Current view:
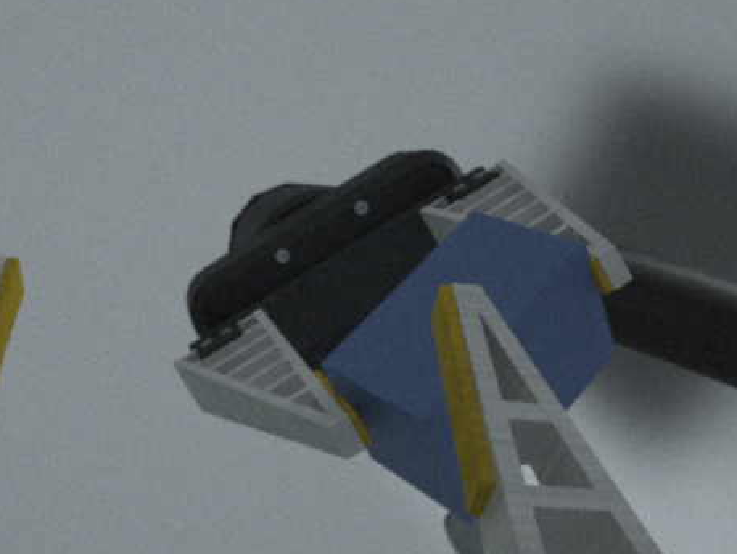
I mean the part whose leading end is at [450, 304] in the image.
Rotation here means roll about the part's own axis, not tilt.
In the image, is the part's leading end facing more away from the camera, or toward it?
Toward
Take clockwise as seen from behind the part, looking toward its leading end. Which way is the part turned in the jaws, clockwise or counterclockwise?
Clockwise
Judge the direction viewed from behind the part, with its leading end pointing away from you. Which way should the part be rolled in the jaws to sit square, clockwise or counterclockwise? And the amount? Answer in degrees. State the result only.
18° counterclockwise
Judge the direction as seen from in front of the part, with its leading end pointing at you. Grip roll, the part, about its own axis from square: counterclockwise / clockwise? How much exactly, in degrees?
18° counterclockwise
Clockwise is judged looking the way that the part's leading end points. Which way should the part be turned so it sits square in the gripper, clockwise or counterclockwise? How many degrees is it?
18° counterclockwise
